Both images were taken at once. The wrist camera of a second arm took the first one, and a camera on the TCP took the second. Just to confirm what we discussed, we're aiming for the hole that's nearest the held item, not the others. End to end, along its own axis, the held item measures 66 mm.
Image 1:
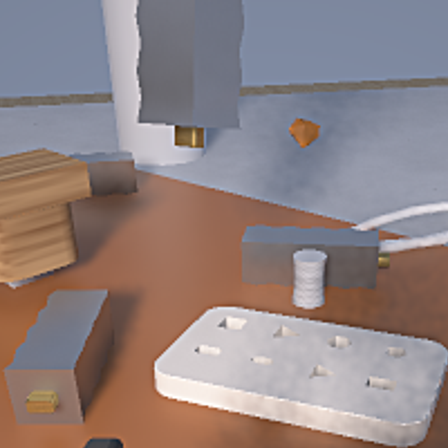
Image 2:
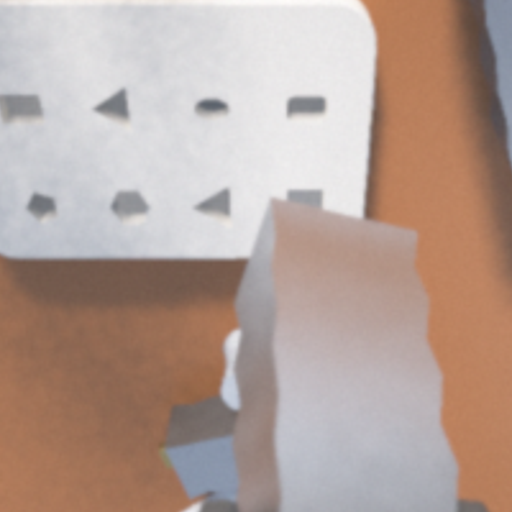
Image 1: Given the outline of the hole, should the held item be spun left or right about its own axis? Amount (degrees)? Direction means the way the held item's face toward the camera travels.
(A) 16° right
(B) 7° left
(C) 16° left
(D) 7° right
A
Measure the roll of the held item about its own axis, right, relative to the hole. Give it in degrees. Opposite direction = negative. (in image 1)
-16
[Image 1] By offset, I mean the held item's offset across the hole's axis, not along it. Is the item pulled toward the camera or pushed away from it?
pulled
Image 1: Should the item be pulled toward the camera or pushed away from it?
pushed
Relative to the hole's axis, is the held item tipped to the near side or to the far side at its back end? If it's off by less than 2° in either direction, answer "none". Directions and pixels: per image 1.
far side
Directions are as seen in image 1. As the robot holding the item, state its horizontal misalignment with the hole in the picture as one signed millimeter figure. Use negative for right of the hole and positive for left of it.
+2 mm
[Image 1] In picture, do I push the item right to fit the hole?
Yes
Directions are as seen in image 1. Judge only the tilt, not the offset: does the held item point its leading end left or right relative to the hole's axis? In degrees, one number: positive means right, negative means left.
-5
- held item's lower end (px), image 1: x=189, y=146
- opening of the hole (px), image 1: x=208, y=350
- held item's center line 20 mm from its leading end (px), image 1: x=190, y=70
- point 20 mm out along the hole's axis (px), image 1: x=205, y=298
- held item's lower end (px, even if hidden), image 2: x=319, y=243
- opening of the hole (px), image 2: x=307, y=109
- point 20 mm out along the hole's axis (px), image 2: x=310, y=145
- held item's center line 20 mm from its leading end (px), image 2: x=326, y=341
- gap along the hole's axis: 70 mm
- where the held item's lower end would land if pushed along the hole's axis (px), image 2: x=306, y=84
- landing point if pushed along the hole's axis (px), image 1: x=202, y=357
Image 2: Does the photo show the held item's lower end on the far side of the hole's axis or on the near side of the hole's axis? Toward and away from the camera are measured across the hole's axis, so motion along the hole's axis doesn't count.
near side
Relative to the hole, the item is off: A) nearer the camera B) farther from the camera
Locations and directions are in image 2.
A
